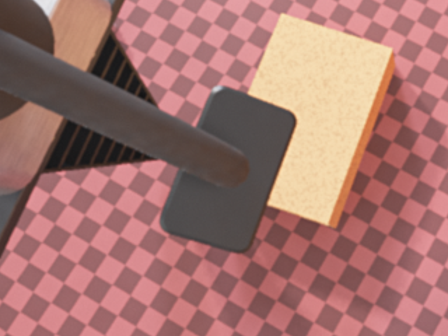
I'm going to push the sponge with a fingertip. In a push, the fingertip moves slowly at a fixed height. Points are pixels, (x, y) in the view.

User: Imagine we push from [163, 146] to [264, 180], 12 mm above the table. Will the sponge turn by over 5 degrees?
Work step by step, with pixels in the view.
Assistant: In the view, it goes mostly right.
The center of mass is at [308, 120].
The push's line passes below the center of mass.
Pushing right, below the center of mass, turns it counterclockwise.
Answer: Yes
